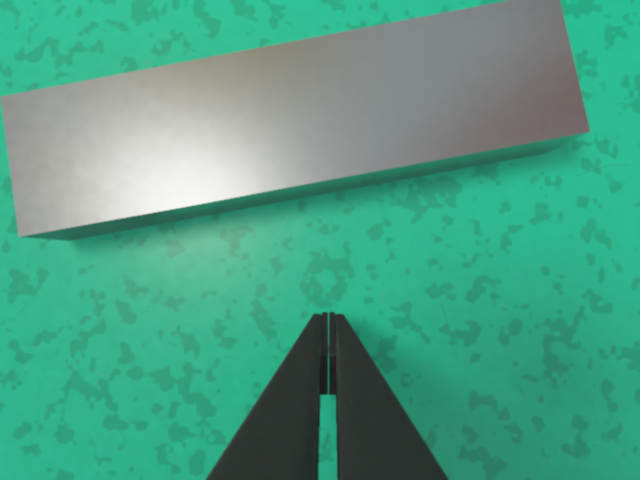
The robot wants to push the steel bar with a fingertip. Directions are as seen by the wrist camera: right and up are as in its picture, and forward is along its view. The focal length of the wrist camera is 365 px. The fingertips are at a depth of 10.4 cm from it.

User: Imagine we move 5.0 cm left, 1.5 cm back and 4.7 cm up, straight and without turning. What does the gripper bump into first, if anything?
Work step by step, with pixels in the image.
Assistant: Path of the gripper's tip: [328, 330] to [125, 154]
Height above the table: 1.3 cm to 3.2 cm
Nothing is in the way.
Answer: Nothing

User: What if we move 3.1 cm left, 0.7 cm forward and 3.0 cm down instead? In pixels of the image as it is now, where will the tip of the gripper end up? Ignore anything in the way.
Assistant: [227, 422]

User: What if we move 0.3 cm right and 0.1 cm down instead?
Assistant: [340, 332]

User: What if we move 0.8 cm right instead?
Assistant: [357, 330]
